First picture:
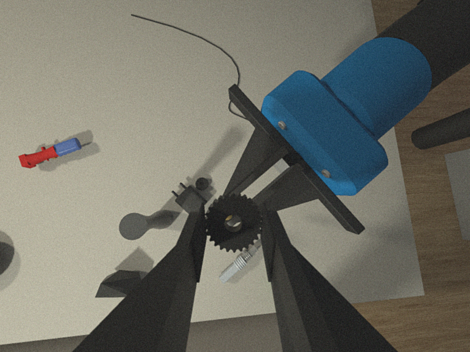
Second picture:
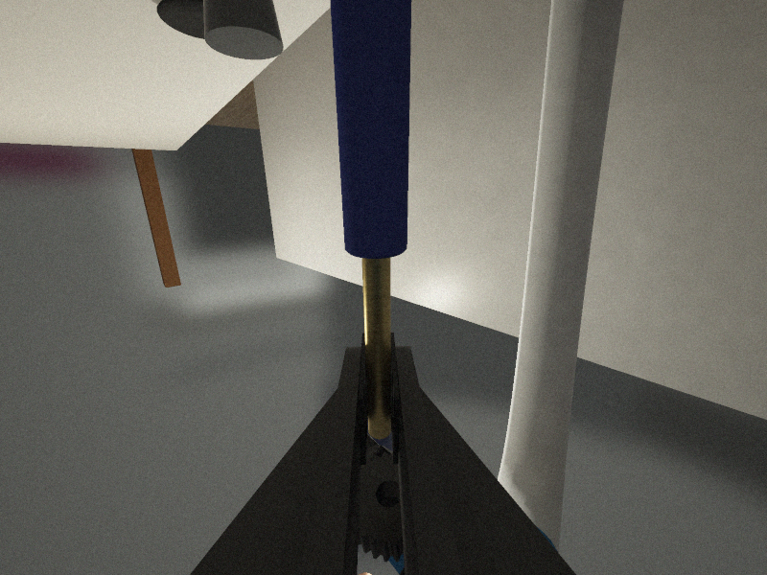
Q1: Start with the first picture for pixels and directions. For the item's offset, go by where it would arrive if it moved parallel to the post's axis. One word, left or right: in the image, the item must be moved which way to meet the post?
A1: left

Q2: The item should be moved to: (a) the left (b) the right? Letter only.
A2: a

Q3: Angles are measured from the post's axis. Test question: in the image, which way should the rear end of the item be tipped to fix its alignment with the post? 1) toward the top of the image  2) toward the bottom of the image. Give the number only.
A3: 1

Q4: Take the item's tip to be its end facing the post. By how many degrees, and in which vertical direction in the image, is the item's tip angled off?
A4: 7.8° up

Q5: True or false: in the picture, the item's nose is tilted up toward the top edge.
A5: True
